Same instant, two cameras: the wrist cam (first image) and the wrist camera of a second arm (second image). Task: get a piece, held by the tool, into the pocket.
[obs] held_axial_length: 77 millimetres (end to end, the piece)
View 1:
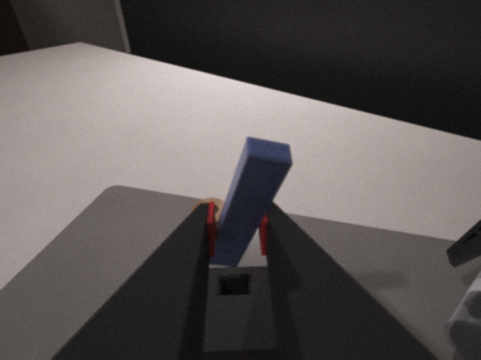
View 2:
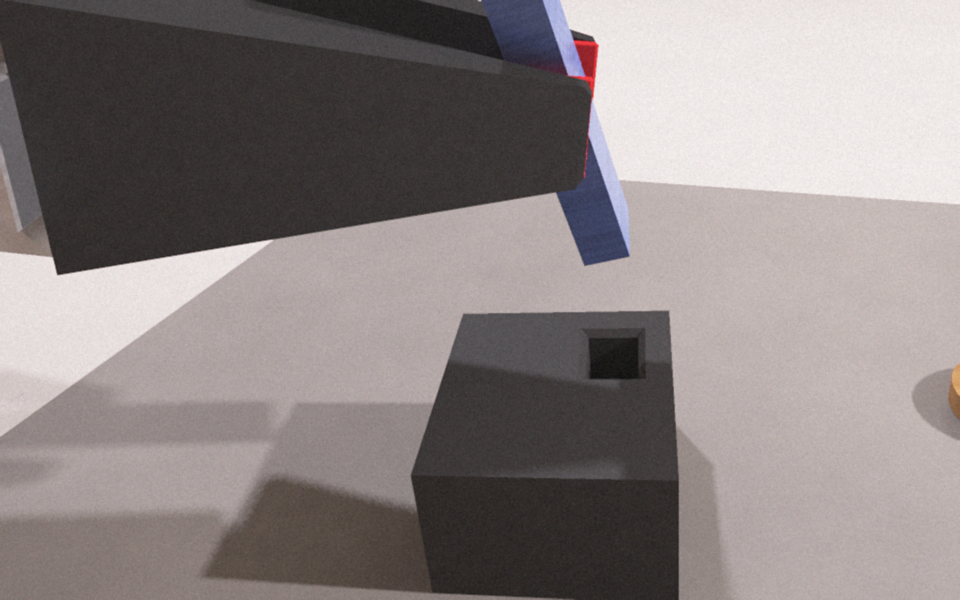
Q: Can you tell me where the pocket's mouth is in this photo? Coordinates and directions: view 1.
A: (234, 284)

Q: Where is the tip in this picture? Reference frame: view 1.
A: (222, 258)

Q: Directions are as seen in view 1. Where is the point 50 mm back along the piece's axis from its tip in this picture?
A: (247, 199)

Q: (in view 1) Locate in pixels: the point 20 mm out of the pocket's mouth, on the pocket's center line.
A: (233, 261)

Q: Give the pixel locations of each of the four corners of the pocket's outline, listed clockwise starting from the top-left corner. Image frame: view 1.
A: (220, 277), (248, 276), (249, 292), (219, 293)

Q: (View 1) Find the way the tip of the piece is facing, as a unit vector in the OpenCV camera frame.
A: [-0.24, 0.64, 0.73]

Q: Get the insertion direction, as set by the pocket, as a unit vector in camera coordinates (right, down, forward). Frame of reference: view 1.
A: [0.02, 0.81, 0.59]

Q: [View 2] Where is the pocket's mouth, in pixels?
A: (612, 352)

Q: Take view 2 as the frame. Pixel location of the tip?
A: (607, 239)

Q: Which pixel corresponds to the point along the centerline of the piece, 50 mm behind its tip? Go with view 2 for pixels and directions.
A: (528, 16)

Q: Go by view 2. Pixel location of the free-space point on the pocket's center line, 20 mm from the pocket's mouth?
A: (608, 266)

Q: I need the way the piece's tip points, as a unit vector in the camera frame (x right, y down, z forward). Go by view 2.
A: [0.35, 0.69, 0.63]

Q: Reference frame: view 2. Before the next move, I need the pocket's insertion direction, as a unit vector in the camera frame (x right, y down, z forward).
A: [0.11, 0.87, 0.49]

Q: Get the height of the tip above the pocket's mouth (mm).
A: 23 mm

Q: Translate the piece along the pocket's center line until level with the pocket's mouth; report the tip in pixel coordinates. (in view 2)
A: (611, 338)

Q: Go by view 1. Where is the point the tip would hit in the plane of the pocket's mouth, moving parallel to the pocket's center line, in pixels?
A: (224, 285)

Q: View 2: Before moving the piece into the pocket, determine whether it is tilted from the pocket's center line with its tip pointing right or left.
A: right

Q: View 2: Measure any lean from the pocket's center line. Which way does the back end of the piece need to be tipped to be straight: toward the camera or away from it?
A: The back end needs to be tipped away from the camera.

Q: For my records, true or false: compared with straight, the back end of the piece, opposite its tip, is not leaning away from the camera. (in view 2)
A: True

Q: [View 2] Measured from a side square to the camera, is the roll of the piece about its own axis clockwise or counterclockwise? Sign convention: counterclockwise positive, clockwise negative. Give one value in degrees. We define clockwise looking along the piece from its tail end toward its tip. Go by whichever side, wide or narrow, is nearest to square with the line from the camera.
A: -12.0

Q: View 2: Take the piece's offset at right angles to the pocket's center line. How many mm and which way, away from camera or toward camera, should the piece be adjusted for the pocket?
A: 5 mm toward the camera.

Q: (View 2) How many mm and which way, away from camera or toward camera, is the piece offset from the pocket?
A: 5 mm away from the camera.

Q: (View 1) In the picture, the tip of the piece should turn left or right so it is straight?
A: right
